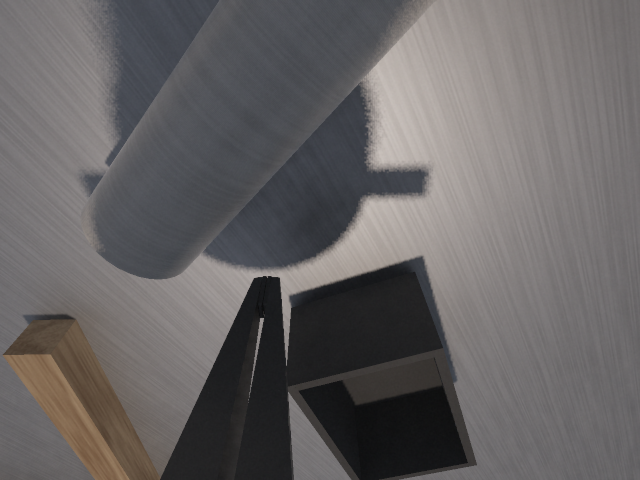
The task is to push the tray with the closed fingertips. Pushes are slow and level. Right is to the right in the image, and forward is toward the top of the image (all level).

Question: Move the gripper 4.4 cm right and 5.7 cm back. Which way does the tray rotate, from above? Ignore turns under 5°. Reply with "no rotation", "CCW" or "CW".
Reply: no rotation

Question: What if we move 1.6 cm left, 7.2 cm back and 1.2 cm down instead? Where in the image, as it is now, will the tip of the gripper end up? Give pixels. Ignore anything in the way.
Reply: (251, 371)
